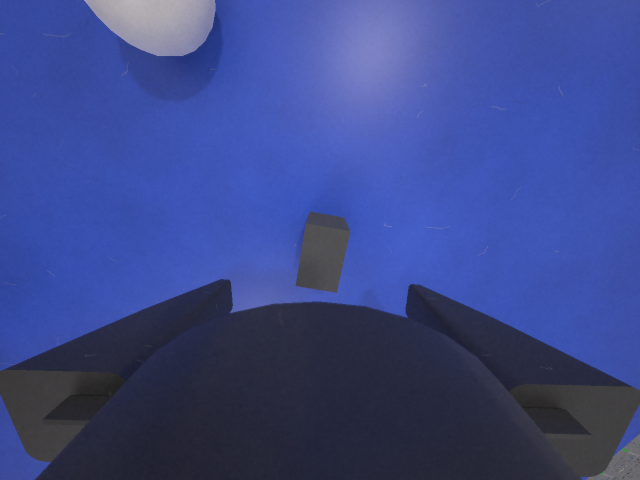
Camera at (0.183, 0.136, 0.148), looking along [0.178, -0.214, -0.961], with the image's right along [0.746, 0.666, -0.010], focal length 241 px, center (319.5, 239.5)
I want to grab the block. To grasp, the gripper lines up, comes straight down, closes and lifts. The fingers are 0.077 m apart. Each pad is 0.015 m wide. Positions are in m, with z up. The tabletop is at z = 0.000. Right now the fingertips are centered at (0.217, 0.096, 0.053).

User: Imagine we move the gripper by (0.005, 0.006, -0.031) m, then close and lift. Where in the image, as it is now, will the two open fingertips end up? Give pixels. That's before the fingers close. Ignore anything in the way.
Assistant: (265, 263) and (402, 267)

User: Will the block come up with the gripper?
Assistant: Yes
